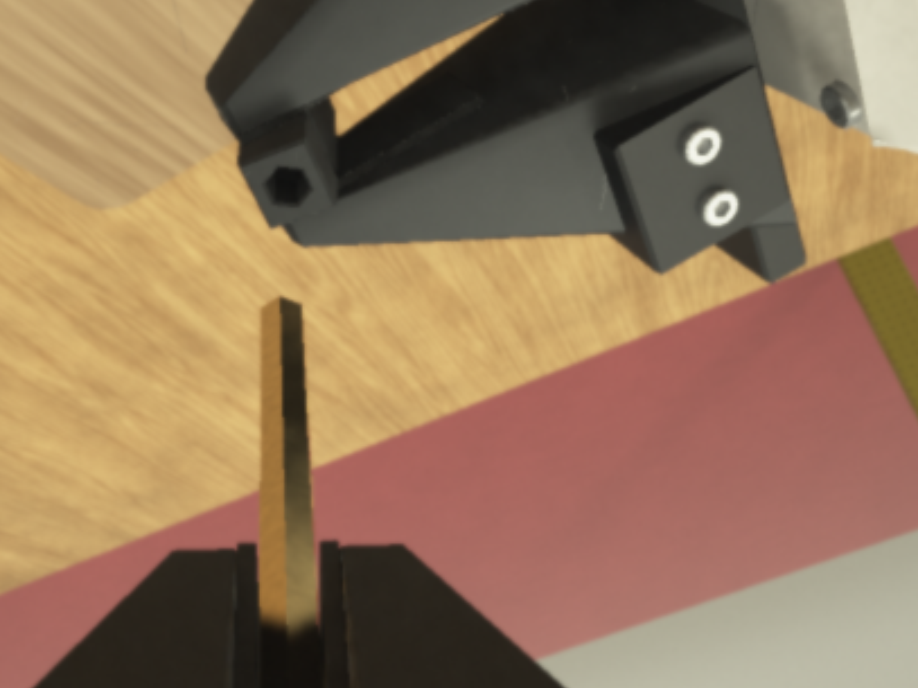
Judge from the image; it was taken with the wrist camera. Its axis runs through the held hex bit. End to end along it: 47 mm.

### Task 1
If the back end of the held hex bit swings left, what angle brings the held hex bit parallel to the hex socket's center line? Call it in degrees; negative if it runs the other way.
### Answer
2.2
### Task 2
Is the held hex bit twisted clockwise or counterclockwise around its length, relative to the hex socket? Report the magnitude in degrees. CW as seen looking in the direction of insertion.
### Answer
clockwise, 17.9 deg
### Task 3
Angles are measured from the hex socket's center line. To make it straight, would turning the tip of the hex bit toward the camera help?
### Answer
Yes
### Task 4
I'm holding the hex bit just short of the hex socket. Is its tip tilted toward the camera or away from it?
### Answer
Away from the camera.
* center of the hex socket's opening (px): (287, 186)
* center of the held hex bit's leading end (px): (282, 314)
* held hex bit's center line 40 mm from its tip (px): (290, 659)
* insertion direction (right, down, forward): [0.01, -0.62, 0.78]
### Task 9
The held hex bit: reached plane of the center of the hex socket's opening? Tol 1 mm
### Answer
no
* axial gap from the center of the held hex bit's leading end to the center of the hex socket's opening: 22.9 mm
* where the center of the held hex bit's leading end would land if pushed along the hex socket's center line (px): (288, 187)
